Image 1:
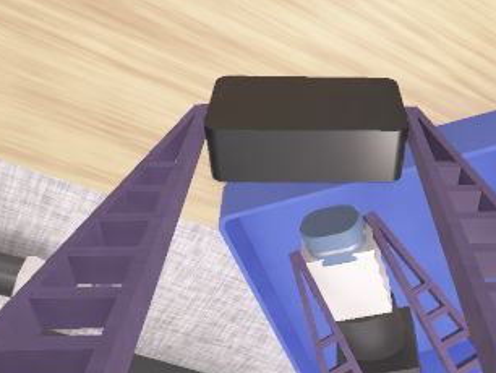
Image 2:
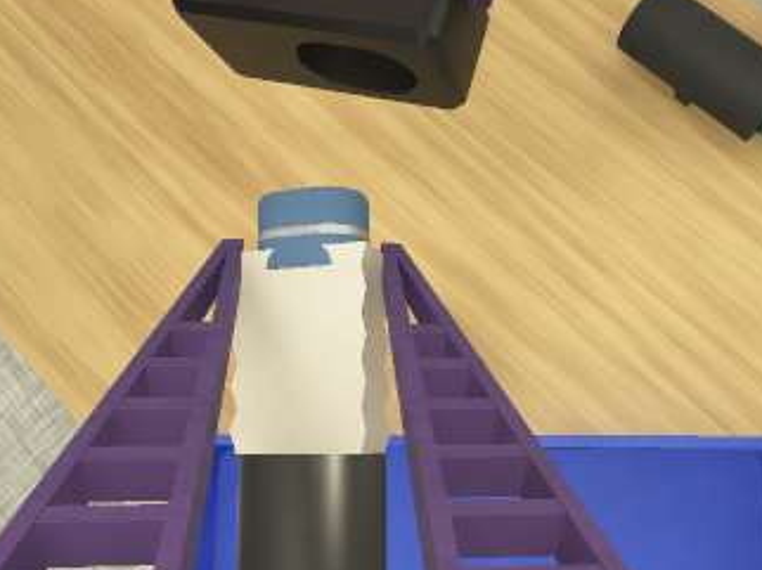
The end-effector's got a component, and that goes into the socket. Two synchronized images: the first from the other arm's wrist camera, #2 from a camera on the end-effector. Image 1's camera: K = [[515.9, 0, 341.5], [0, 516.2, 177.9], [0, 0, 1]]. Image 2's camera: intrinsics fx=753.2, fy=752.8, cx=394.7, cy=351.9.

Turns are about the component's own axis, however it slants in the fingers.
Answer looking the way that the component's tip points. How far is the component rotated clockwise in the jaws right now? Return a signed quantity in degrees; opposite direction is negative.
-23
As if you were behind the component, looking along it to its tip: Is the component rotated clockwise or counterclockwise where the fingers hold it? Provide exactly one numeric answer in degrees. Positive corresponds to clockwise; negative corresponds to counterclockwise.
-23
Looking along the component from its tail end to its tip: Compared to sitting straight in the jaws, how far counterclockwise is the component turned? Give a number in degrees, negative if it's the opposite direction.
23
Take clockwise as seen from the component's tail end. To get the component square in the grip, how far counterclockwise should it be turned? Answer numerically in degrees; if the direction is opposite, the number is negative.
-23
